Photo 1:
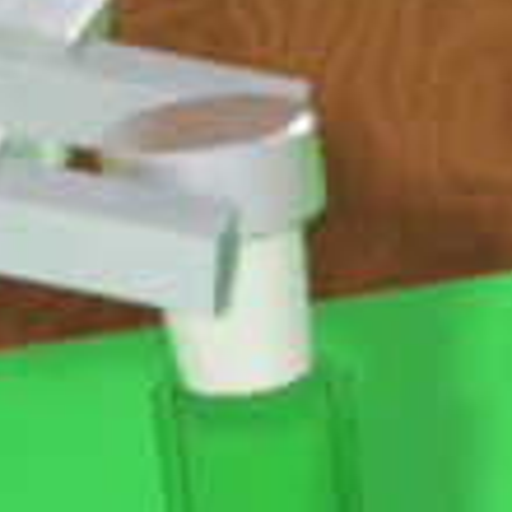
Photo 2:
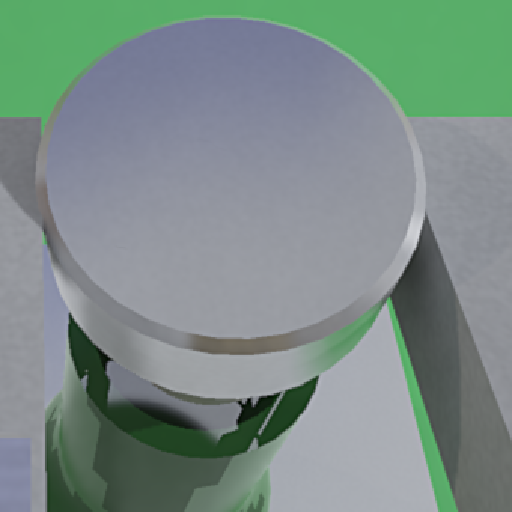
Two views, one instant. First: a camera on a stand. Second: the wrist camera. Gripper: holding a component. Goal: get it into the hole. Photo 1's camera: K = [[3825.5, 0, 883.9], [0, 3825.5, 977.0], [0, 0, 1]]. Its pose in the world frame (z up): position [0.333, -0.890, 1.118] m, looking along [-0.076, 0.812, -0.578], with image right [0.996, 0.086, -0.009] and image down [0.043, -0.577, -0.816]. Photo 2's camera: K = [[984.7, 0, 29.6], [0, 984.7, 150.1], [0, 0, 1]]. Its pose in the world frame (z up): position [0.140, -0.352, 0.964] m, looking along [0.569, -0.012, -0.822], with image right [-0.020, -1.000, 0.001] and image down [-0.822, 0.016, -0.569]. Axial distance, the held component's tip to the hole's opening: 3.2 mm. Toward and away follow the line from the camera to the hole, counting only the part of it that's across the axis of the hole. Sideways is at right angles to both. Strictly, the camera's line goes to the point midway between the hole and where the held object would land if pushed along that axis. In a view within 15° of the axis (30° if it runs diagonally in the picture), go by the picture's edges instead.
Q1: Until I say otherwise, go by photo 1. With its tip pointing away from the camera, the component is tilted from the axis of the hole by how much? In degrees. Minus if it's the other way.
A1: -7.7
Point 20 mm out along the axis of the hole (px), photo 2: (221, 250)

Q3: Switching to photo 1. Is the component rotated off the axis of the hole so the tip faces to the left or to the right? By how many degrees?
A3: Right, 3.2 degrees

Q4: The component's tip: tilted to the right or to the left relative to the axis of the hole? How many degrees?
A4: Right, 3.2 degrees
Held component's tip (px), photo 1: (247, 371)
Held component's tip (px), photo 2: (206, 320)
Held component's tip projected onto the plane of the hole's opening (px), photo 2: (202, 332)
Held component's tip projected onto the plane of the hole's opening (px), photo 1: (250, 390)

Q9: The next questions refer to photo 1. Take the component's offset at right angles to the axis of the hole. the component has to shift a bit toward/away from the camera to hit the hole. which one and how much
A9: away, 0.9 mm

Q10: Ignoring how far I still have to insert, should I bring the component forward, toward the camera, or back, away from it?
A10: I should bring it back.
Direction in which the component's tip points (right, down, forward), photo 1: [0.09, 0.88, 0.47]
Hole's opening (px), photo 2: (194, 332)
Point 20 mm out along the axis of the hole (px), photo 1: (237, 266)
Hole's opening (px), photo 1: (251, 387)
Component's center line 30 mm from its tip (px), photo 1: (214, 178)

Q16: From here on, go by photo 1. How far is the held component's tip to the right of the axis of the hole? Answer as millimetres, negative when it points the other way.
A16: -0.3

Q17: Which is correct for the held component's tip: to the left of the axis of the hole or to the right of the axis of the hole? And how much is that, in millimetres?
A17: Left, 0.3 mm
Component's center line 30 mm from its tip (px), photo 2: (220, 208)

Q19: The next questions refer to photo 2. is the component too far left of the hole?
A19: no
